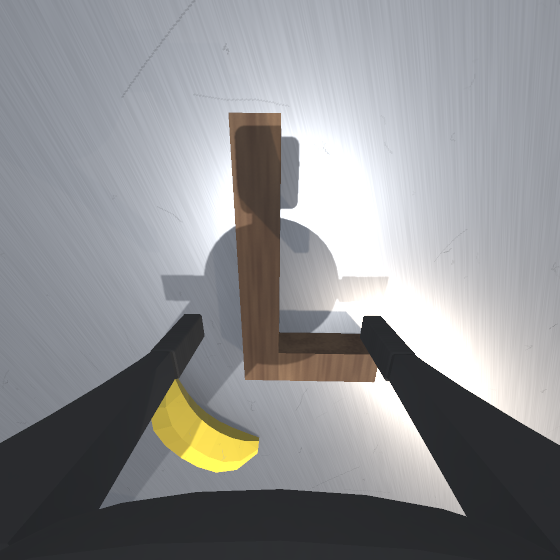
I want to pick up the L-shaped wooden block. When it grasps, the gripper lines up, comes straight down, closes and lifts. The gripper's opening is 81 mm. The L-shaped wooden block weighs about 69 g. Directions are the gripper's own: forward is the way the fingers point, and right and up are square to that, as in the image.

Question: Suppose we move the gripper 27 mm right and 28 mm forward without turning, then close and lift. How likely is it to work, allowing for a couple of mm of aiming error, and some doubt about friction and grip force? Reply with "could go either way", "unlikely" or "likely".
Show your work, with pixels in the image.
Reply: Open fingertips: (261, 302) and (387, 303)
Their height above the table: 13 mm
Way in: a finger hits the L-shaped wooden block at (257, 300).
Answer: unlikely
